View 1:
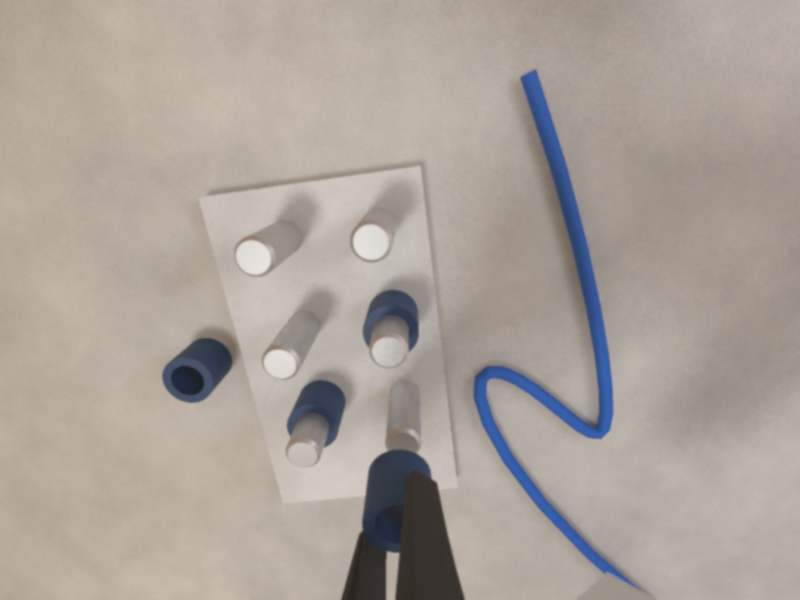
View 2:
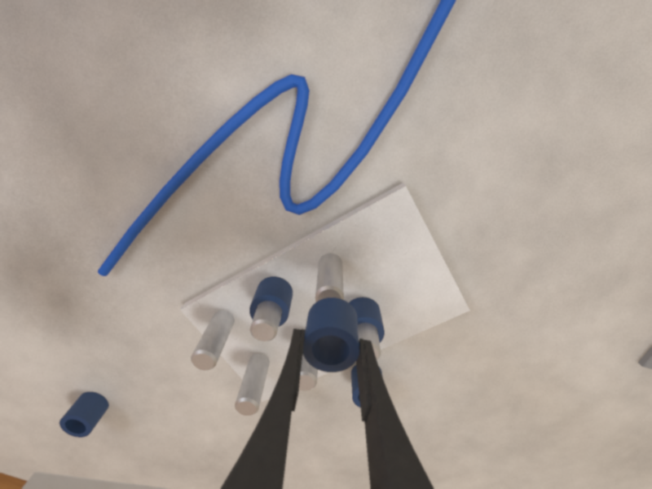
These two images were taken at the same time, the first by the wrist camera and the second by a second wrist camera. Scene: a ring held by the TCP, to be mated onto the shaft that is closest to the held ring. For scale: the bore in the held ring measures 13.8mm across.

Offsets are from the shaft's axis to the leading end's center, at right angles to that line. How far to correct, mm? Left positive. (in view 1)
-1 mm
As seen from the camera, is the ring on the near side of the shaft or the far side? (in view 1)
far
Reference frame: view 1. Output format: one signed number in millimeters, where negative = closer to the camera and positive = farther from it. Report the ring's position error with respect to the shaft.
1
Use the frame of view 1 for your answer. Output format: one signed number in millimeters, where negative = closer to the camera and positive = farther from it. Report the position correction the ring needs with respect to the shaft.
-1
